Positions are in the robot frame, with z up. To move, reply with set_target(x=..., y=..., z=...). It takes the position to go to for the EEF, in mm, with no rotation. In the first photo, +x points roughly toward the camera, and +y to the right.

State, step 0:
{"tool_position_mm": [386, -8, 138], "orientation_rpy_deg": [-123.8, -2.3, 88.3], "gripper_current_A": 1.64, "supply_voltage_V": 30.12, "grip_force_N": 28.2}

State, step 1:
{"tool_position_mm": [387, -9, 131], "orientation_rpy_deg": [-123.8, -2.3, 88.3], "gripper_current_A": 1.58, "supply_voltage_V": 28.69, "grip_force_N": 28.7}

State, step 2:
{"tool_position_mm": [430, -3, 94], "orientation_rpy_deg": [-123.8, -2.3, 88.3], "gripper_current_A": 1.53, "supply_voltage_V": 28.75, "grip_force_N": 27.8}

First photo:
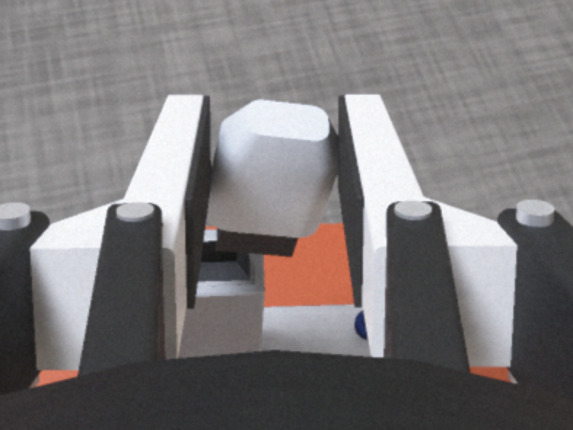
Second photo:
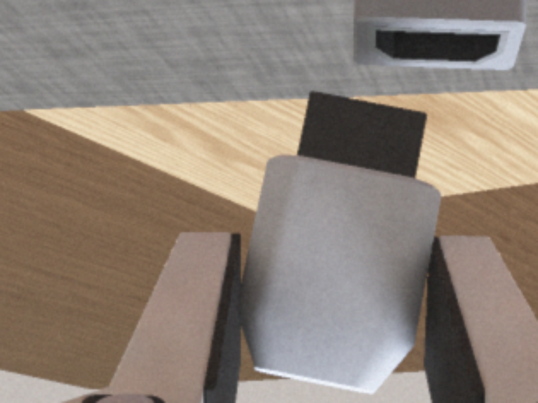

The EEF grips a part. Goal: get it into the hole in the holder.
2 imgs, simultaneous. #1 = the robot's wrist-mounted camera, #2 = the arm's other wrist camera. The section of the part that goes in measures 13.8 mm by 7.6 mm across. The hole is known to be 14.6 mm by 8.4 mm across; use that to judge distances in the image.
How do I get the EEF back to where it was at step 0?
set_target(x=386, y=-8, z=138)
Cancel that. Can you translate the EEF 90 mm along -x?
set_target(x=340, y=-3, z=94)
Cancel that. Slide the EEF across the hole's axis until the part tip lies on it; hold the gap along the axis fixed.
set_target(x=430, y=-11, z=94)
